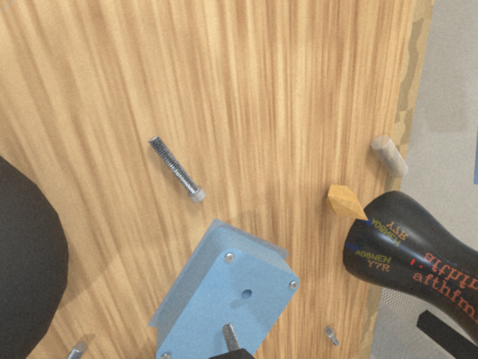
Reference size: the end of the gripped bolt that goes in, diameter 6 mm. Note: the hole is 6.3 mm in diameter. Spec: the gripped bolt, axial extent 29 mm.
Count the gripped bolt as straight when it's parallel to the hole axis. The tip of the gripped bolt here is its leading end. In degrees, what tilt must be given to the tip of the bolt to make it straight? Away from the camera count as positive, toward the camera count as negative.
+6°
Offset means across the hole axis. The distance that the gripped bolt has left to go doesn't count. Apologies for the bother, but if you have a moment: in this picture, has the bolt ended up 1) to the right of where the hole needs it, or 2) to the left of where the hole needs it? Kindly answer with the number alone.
2
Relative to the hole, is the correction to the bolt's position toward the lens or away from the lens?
Toward the lens
